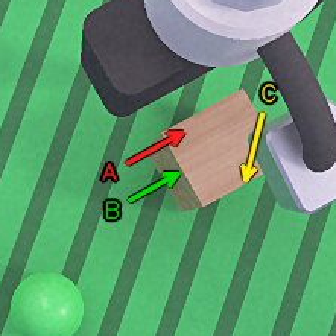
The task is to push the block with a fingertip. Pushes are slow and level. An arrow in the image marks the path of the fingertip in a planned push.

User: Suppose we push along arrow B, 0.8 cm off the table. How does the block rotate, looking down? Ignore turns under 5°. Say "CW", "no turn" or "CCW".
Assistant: no turn
